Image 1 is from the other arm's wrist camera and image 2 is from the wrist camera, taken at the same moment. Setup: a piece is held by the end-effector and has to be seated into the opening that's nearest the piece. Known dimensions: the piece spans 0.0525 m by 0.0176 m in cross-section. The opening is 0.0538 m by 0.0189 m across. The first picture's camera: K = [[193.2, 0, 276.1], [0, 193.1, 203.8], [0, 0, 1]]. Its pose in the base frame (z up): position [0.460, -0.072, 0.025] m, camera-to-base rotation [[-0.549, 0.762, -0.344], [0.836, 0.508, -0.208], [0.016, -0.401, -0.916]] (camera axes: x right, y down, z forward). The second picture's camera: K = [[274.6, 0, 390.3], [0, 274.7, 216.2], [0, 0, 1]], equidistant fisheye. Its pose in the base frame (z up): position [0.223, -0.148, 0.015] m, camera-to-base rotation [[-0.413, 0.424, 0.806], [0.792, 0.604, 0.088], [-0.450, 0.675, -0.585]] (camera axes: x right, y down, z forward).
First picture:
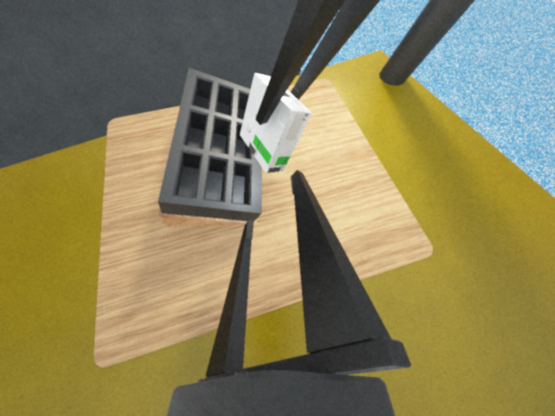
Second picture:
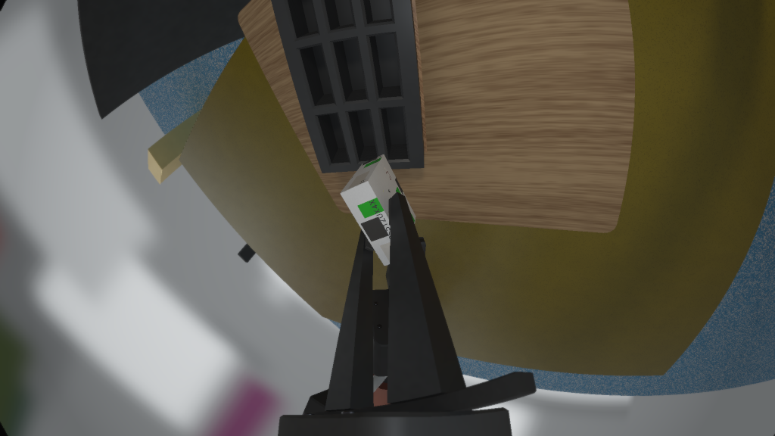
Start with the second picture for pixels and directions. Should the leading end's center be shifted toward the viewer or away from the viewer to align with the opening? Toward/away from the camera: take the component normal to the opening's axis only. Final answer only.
Toward
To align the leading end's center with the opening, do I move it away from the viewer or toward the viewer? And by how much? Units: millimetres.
Toward, 6.6 mm
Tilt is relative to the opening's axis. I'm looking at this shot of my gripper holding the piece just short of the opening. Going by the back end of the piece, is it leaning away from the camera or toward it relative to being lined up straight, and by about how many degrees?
Toward the camera, 17°
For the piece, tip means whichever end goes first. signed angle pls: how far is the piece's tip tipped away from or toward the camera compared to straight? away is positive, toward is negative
+17°
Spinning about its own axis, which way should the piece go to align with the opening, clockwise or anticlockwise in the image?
It should go clockwise.
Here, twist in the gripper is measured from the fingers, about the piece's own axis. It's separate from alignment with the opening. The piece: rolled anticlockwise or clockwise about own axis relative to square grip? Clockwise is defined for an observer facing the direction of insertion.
Clockwise
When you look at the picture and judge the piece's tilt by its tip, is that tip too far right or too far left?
The tip is too far right.
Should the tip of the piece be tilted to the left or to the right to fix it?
The tip should be tilted to the left.
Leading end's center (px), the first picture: (260, 152)
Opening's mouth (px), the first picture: (242, 182)
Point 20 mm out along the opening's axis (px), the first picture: (246, 173)
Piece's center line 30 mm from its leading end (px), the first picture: (271, 120)
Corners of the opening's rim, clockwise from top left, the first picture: (235, 161), (250, 164), (249, 203), (233, 201)
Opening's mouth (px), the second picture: (395, 136)
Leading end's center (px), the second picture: (389, 190)
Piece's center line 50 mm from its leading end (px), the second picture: (376, 225)
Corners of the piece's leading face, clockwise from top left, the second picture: (362, 164), (383, 154), (415, 216), (394, 223)
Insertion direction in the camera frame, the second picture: [0.09, -0.72, 0.69]
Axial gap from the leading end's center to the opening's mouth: 67.9 mm
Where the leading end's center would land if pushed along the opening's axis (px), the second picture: (396, 142)
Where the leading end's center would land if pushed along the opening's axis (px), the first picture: (242, 187)
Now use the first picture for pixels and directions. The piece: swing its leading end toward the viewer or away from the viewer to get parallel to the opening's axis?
Away
